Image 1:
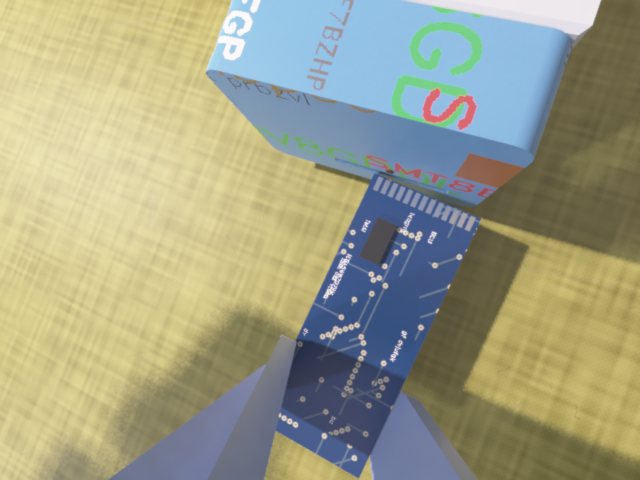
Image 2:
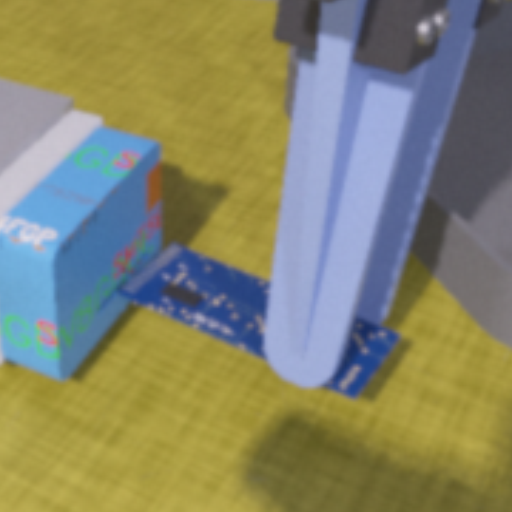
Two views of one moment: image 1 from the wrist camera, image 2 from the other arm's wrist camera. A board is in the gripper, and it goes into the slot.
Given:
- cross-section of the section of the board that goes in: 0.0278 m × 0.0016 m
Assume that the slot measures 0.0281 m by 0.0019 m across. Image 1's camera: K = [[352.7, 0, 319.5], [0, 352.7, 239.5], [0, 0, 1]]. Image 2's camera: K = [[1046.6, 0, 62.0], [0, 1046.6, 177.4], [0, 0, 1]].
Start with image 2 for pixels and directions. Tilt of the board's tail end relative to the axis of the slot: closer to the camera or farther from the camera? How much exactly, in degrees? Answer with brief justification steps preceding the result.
If it were straight, the board would be seen about 69° from end-on
It's seen about 65° from end-on
Its tail end leans 69 - 65 = 4° closer to the camera, so its leading end points farther from the camera
=> Closer, 4 degrees

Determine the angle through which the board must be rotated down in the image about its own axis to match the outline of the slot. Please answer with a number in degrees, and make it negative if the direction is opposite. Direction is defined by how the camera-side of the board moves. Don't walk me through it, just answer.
4

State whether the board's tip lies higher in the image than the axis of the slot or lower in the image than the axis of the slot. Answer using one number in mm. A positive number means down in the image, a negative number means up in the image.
-5.7

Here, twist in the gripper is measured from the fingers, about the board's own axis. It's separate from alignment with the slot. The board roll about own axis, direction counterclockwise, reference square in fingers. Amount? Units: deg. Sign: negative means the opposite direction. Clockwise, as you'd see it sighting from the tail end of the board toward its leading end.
8

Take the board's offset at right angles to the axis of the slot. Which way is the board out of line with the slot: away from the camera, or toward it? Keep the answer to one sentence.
It is out of line away from the camera.

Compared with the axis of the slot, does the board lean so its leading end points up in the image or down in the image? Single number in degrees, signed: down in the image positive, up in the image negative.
-4

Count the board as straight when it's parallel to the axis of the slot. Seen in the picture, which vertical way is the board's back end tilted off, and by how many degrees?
Down, 4°
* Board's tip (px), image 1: [426, 195]
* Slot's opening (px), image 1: [389, 175]
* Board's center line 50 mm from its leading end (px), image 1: [339, 378]
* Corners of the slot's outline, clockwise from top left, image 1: [336, 158], [446, 190], [445, 192], [337, 161]
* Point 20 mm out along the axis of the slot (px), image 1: [363, 251]
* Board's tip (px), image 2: [146, 267]
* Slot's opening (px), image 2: [123, 281]
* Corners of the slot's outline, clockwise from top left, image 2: [147, 250], [147, 256], [98, 314], [98, 309]
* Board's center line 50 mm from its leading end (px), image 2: [309, 336]
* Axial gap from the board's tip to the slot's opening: 1.9 mm
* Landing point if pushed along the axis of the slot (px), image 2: [140, 265]
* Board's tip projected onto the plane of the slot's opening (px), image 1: [428, 188]
